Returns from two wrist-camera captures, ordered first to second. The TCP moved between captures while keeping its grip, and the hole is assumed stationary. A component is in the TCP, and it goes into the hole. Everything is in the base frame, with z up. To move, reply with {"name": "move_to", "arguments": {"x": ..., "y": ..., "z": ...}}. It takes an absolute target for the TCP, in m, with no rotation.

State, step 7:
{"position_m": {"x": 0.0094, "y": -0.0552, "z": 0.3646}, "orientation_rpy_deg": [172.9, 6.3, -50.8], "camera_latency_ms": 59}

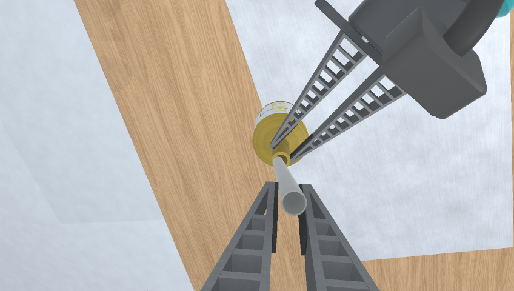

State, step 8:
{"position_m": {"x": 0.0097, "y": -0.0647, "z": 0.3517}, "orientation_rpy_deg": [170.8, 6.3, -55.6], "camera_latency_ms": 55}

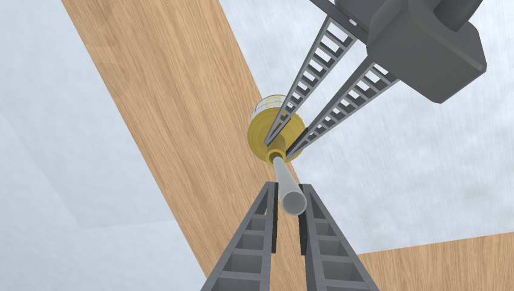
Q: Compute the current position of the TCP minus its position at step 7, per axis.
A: {"x": 0.0003, "y": -0.0095, "z": -0.0129}
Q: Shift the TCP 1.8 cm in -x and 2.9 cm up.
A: {"name": "move_to", "arguments": {"x": -0.0083, "y": -0.0647, "z": 0.3807}}
